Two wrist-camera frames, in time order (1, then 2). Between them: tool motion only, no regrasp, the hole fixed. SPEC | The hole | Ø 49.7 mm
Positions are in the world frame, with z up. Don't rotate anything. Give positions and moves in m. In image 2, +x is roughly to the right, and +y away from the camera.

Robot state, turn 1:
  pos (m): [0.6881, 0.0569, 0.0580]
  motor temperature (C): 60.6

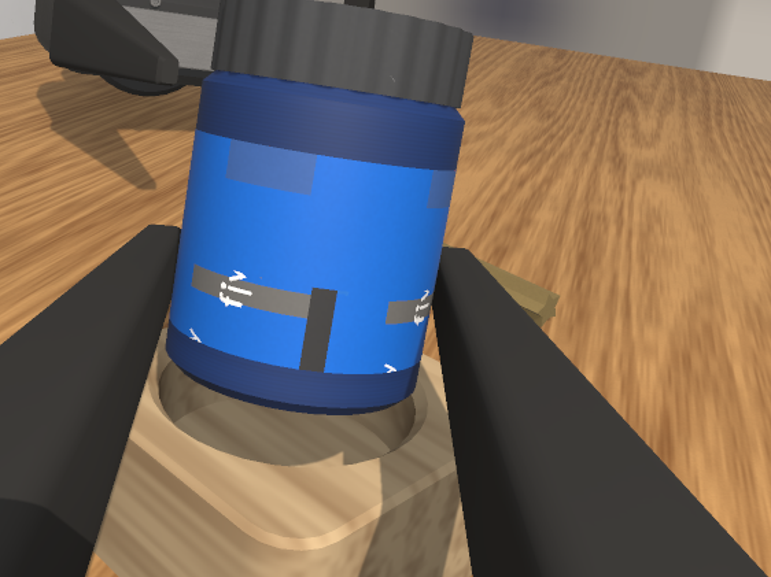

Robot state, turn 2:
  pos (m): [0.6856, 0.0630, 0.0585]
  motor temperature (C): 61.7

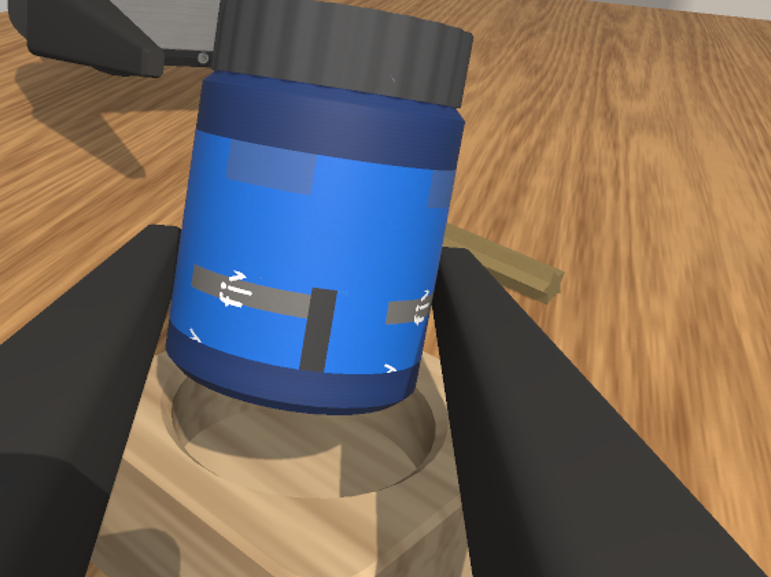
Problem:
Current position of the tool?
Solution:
[0.6856, 0.0630, 0.0585]

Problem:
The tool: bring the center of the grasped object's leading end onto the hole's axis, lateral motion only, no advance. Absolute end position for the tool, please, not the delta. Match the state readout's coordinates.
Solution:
[0.6886, 0.0674, 0.0585]

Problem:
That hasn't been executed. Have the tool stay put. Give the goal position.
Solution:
[0.6856, 0.0630, 0.0585]

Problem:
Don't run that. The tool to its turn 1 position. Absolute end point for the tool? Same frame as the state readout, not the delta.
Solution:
[0.6881, 0.0569, 0.0580]
